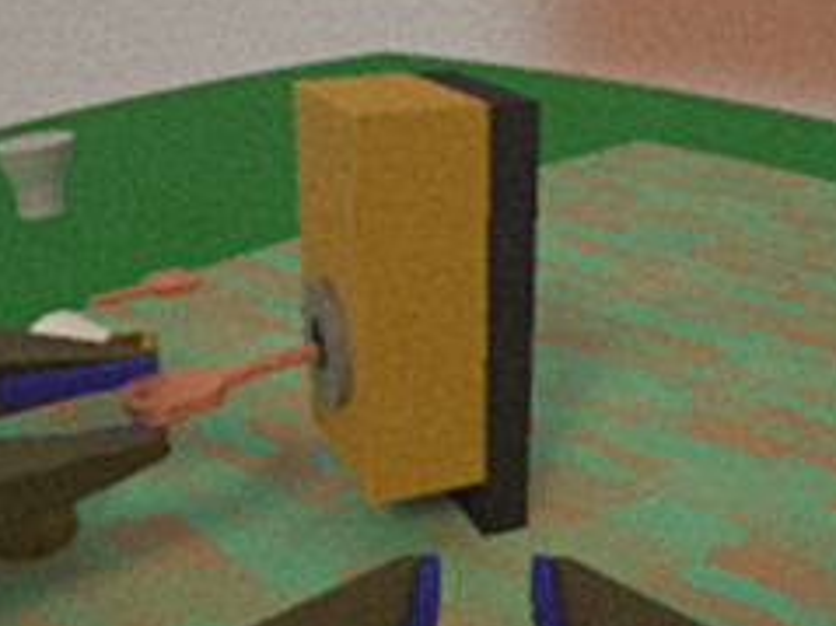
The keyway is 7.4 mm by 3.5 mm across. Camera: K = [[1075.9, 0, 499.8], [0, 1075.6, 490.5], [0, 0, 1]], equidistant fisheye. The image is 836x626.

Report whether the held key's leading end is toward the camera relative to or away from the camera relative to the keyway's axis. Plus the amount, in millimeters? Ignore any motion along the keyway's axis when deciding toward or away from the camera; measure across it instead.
Unclear from this view: somewhere between 12.0 mm toward and 3.0 mm away. I'd look again from closer, or from another side.

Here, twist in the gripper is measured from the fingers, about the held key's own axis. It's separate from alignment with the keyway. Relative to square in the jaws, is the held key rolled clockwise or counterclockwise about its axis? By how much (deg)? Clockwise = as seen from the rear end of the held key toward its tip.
Unclear from this view: somewhere between 1° counterclockwise and 54° counterclockwise. A closer look or another angle would help.

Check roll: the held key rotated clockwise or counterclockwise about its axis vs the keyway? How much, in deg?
Hard to tell from this view: somewhere between 42° clockwise and 11° counterclockwise. A closer look or another angle would help.

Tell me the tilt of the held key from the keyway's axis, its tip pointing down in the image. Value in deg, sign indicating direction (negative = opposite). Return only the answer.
-6

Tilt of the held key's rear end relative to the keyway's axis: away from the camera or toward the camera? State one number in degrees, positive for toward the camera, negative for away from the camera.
12

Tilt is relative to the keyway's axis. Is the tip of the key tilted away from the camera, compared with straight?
Yes
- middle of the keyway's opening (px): (318, 343)
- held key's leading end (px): (317, 350)
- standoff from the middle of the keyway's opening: 2.4 mm
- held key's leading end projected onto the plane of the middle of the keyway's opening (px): (328, 349)
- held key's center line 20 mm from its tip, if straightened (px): (226, 366)
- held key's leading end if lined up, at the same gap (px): (308, 345)
